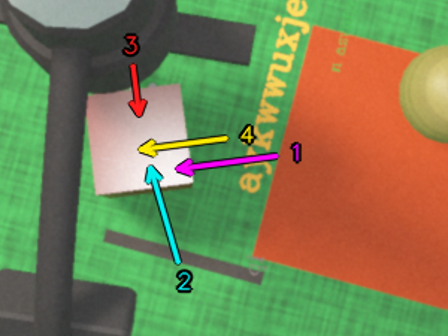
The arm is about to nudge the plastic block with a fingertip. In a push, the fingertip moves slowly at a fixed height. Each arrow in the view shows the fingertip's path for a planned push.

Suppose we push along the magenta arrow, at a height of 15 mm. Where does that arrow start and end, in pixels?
From [276, 156] to [178, 168]

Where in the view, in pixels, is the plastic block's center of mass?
[142, 145]

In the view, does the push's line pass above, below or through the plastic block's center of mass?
Below it

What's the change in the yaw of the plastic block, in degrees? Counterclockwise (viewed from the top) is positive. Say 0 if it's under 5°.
-20
